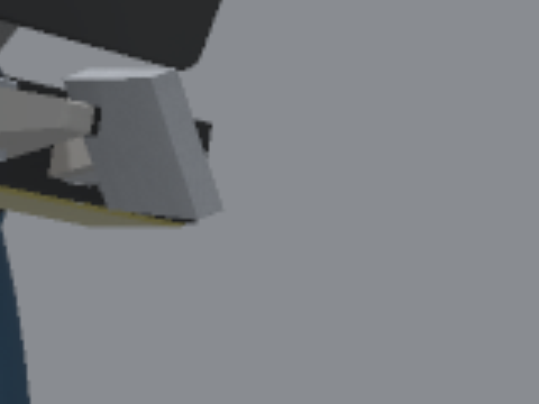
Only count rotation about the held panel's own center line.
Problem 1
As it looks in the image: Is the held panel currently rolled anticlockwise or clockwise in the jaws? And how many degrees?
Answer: 32 degrees anticlockwise

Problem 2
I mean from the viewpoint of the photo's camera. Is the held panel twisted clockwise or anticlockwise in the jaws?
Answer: anticlockwise
